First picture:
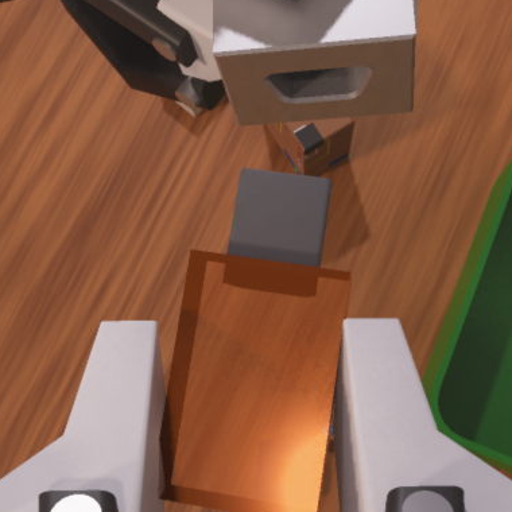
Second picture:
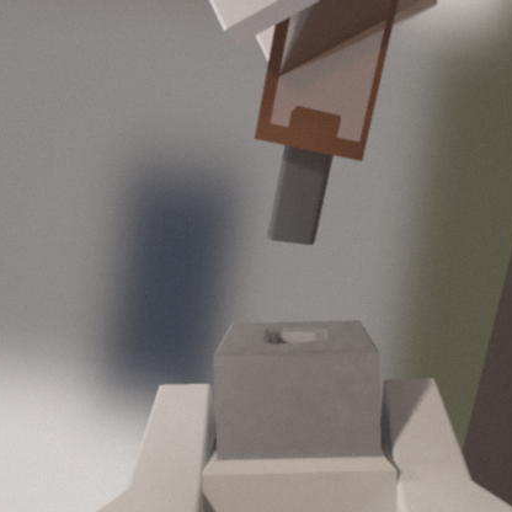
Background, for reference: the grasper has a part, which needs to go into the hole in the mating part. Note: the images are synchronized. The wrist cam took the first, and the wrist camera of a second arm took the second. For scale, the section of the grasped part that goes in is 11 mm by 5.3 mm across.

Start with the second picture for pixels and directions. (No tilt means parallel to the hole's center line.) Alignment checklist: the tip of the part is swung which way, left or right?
left

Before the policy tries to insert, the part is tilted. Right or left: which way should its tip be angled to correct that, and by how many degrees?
Right, 13 degrees

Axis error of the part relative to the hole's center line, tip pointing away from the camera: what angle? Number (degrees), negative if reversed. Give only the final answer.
+12

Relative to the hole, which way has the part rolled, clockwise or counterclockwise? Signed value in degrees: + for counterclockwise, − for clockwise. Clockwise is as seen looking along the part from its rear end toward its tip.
-3

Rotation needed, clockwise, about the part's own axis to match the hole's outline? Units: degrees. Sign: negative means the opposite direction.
-3

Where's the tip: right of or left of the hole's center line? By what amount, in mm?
0 mm

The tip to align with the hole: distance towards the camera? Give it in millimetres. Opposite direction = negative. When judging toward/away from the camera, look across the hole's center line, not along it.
-4

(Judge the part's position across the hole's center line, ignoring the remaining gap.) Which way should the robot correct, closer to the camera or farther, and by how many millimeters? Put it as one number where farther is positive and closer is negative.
+4 mm
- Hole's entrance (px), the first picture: (319, 86)
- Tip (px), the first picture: (287, 177)
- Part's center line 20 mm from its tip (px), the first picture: (262, 342)
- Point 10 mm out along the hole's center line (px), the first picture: (322, 157)
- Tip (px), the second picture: (292, 233)
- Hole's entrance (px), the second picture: (295, 334)
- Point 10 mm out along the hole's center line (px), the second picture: (293, 252)
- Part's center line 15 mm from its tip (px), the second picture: (319, 102)
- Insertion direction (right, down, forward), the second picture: [0.02, 0.99, 0.10]
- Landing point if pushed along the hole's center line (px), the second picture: (295, 339)
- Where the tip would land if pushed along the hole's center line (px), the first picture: (285, 88)

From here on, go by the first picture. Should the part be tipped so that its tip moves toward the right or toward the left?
Its tip should move toward the left.

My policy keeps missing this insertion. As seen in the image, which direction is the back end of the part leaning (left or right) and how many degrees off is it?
Left, 10 degrees
